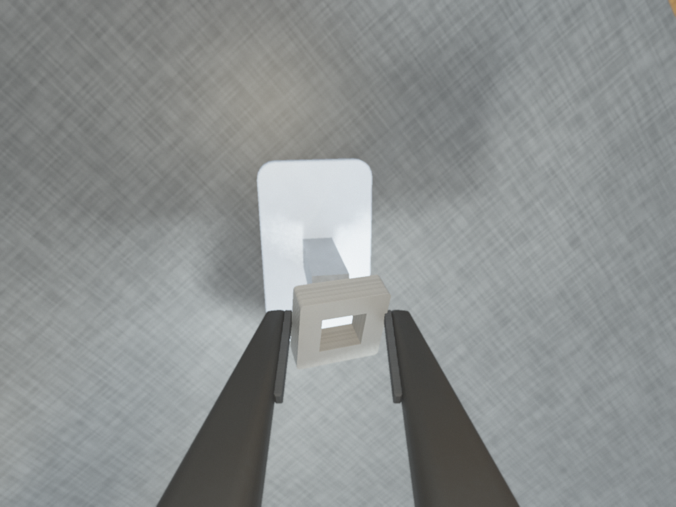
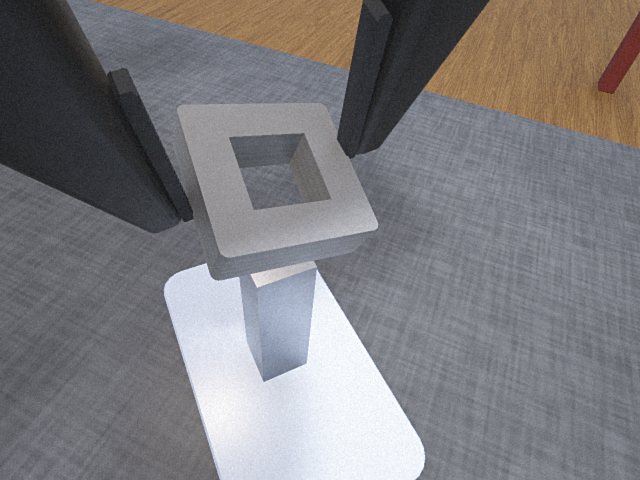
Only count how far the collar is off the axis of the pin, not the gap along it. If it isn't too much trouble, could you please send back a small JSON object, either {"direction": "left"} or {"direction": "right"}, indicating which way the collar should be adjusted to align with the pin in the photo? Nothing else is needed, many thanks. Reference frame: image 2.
{"direction": "right"}

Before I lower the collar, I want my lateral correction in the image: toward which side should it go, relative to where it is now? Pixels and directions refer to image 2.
The right.

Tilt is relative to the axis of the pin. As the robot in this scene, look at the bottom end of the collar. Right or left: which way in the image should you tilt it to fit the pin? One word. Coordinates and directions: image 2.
right

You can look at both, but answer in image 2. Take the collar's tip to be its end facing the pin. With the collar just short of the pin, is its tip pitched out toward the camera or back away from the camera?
Back away from the camera

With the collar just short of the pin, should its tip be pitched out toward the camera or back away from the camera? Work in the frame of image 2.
Out toward the camera

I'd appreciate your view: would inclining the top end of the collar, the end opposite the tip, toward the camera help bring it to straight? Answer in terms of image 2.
No

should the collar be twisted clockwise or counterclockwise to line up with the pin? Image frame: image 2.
counterclockwise

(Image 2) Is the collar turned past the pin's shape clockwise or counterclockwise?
clockwise

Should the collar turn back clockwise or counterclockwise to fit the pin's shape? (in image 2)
counterclockwise
